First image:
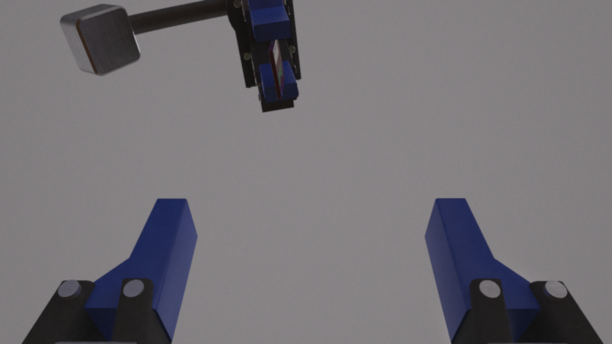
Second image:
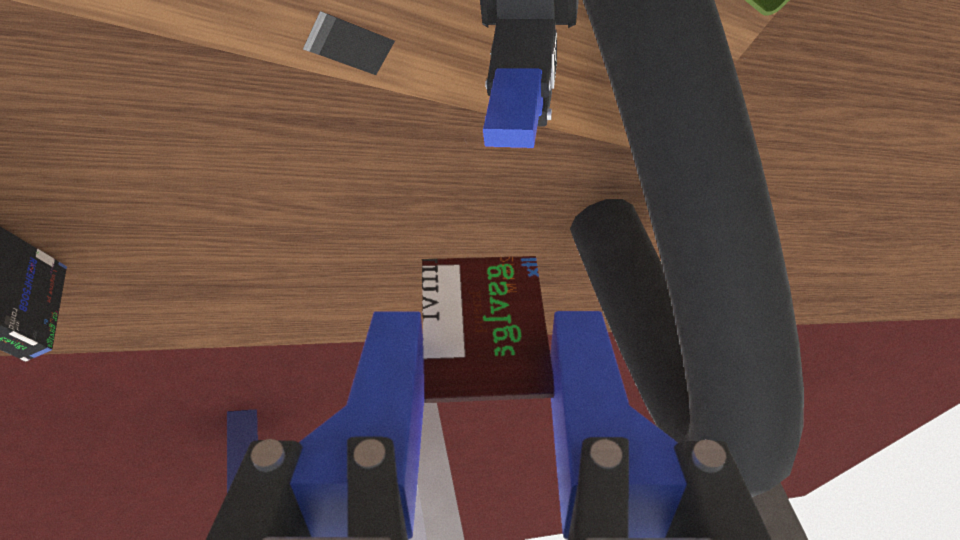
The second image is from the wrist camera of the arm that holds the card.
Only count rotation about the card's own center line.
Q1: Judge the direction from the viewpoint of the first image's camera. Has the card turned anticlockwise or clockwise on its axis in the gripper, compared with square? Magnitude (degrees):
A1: Anticlockwise, 3°
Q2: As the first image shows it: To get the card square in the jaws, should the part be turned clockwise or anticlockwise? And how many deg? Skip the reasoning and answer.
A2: Clockwise, 3°
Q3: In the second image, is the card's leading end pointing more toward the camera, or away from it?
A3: Away
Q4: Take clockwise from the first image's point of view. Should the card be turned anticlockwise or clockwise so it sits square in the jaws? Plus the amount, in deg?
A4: Clockwise, 3°
